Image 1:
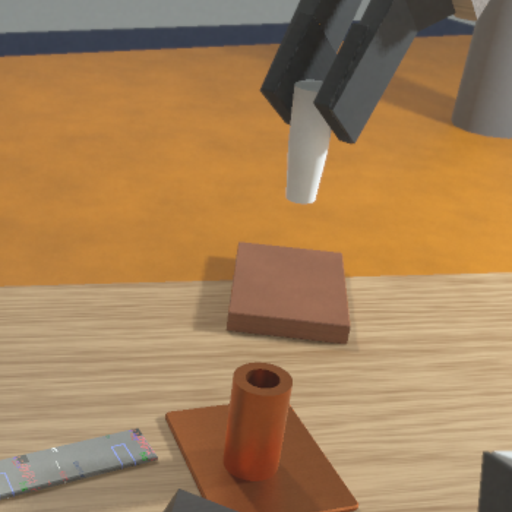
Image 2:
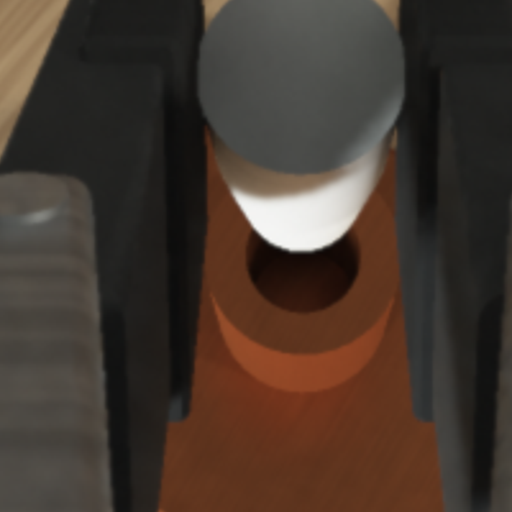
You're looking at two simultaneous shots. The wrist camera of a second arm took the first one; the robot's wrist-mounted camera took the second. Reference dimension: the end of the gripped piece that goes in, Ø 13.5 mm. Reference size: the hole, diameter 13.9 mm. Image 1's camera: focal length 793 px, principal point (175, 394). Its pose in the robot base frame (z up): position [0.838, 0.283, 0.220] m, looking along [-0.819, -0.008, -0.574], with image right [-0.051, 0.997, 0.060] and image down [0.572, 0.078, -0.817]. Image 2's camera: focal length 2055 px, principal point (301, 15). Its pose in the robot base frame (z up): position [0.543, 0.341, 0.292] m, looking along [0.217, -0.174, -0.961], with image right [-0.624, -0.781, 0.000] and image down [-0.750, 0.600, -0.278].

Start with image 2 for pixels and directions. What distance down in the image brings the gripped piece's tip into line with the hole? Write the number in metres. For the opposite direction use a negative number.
-0.007
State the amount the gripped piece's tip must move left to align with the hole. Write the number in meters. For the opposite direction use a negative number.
0.000
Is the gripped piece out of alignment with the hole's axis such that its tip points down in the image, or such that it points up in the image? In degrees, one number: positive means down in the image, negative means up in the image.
1.1
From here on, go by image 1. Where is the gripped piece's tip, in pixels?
(300, 198)
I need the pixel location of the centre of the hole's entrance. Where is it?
(262, 378)
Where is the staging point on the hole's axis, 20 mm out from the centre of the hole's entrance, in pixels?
(269, 335)
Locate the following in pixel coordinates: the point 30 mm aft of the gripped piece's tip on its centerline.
(313, 110)
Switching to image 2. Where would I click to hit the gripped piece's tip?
(301, 191)
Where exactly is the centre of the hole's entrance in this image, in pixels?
(303, 255)
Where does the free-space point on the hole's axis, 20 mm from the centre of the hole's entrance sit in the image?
(303, 225)
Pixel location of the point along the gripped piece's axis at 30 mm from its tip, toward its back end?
(301, 101)
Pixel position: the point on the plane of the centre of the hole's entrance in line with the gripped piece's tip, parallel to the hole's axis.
(301, 311)
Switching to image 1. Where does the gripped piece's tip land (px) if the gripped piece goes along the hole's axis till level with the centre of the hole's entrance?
(273, 372)
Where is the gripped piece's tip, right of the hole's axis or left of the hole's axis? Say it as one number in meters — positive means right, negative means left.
0.004
